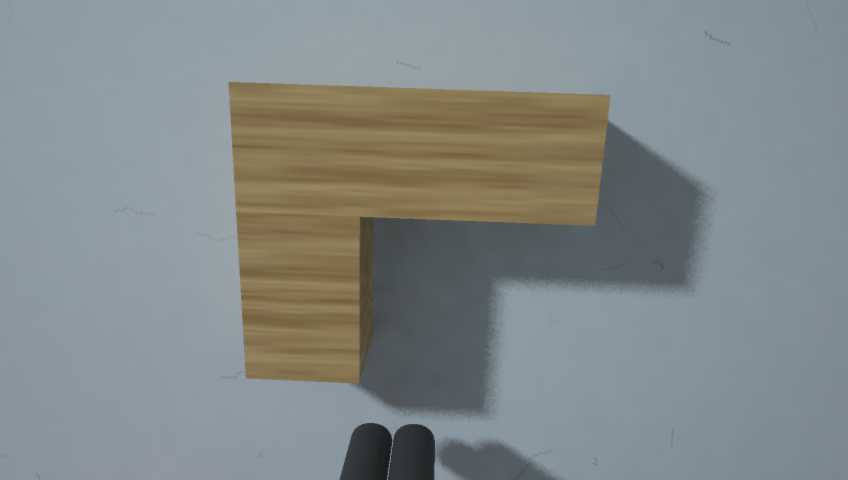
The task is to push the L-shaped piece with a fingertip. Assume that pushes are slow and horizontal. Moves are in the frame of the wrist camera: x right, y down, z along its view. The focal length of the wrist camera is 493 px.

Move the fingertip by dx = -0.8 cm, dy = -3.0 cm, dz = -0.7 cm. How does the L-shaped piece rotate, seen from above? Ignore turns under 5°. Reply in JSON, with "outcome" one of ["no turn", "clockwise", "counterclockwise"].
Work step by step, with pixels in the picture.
The push goes from [392, 439] to [355, 323].
In the picture, it goes mostly up.
The center of mass is at [380, 198].
The push's line passes left of the center of mass.
Pushing up, left of the center of mass, turns it clockwise.
Answer: {"outcome": "clockwise"}
